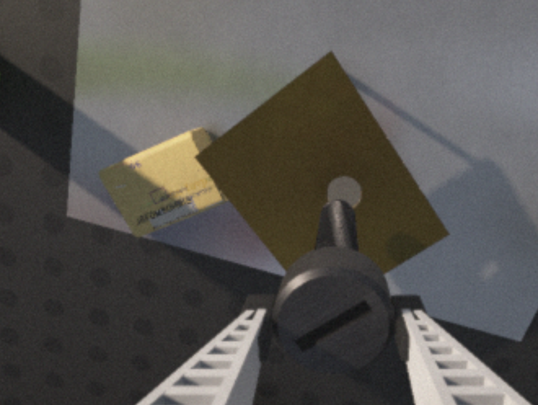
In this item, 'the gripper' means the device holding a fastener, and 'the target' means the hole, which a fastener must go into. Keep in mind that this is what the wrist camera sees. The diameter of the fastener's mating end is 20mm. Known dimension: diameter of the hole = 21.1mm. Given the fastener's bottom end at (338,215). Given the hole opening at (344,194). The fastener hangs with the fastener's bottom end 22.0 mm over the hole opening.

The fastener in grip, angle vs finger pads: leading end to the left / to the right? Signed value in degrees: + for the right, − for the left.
1
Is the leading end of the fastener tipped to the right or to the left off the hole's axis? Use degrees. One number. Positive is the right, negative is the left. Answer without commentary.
-1
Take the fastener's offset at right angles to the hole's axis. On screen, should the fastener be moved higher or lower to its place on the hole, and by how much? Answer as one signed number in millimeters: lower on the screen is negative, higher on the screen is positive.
+7 mm
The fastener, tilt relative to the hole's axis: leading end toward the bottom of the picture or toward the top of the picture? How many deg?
1 deg down
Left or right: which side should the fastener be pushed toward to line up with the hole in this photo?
right
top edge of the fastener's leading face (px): (338,200)
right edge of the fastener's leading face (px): (354,215)
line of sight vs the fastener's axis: 16 deg
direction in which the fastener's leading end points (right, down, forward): [0.02, -0.35, 0.94]
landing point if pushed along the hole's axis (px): (339,205)
